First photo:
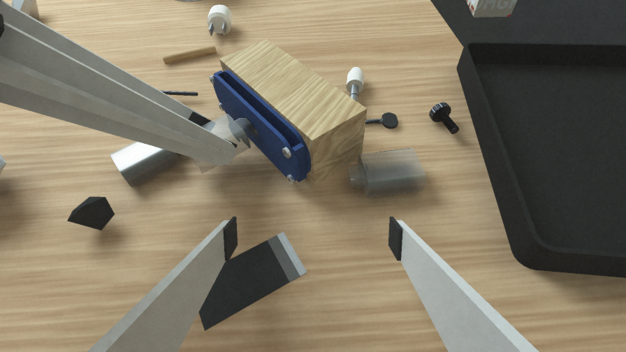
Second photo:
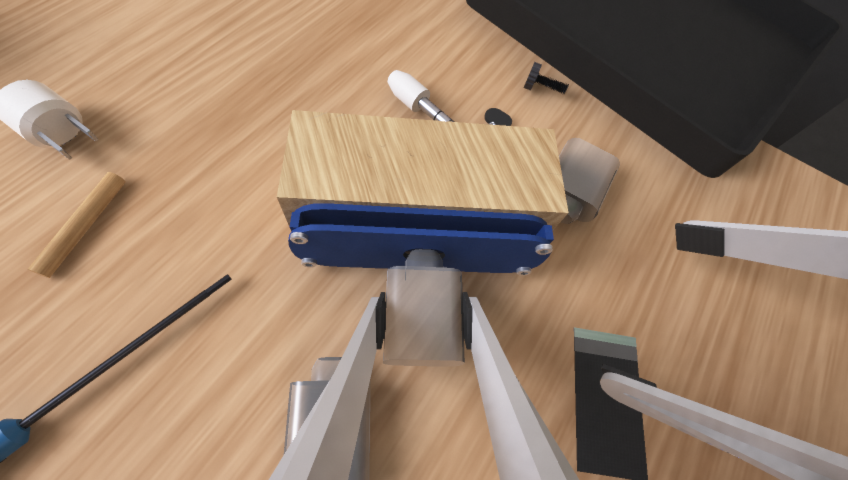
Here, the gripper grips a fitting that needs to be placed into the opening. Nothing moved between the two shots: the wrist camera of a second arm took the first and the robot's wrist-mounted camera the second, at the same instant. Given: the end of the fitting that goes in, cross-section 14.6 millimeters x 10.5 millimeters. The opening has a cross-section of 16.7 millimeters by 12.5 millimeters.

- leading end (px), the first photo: [250, 124]
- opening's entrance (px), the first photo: [251, 127]
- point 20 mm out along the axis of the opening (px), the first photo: [223, 141]
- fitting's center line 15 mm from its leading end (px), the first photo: [229, 135]
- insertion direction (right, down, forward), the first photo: [0.79, -0.50, 0.36]
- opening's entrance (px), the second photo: [424, 255]
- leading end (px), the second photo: [424, 253]
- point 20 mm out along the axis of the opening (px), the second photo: [423, 304]
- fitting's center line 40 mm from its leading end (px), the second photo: [423, 358]
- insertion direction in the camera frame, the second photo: [0.00, -0.90, 0.43]
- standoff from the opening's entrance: 0 mm
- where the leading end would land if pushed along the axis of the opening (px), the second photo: [424, 252]
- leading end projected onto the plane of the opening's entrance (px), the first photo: [250, 124]
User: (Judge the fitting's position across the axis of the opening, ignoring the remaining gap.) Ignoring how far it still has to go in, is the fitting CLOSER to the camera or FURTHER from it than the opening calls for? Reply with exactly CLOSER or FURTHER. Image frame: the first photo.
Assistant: CLOSER
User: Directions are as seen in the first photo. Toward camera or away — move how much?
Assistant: 2 mm away from the camera.
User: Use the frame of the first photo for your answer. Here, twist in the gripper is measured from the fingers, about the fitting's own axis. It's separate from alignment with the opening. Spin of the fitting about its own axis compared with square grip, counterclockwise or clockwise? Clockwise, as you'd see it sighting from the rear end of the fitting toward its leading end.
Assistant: clockwise
